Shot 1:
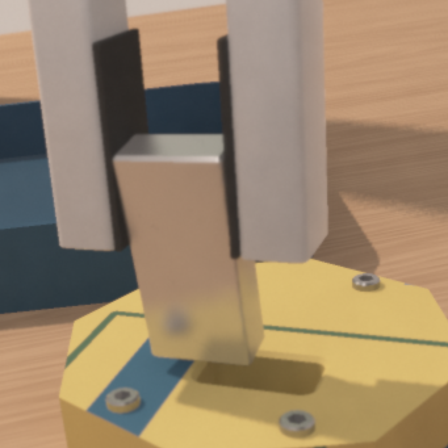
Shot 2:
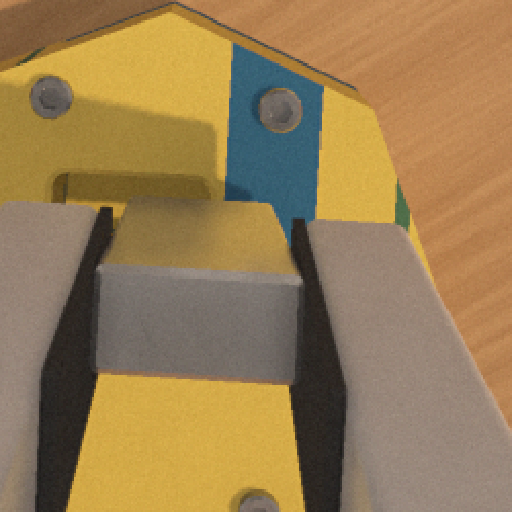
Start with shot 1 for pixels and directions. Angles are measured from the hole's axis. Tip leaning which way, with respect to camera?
Away from the camera.
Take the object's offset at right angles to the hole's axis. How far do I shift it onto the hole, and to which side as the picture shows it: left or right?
8.3 mm to the right
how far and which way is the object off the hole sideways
8.3 mm left
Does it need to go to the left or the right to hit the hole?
right
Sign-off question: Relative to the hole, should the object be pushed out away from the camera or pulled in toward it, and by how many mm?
In toward the camera, 3.2 mm
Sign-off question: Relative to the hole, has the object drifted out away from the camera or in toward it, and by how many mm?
Out away from the camera, 3.2 mm
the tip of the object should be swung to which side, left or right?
left
